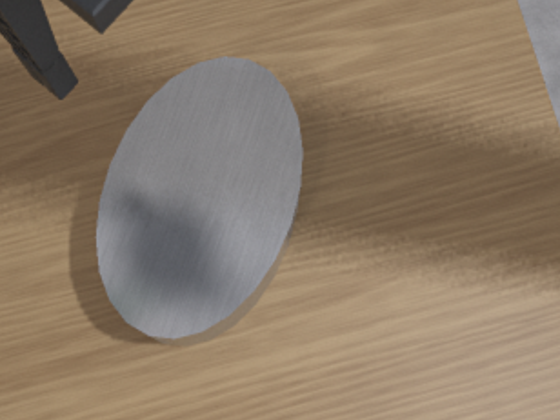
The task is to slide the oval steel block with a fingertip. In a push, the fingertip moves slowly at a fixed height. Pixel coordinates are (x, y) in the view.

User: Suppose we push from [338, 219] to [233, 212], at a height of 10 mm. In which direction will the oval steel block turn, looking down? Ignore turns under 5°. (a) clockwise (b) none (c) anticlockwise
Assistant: b
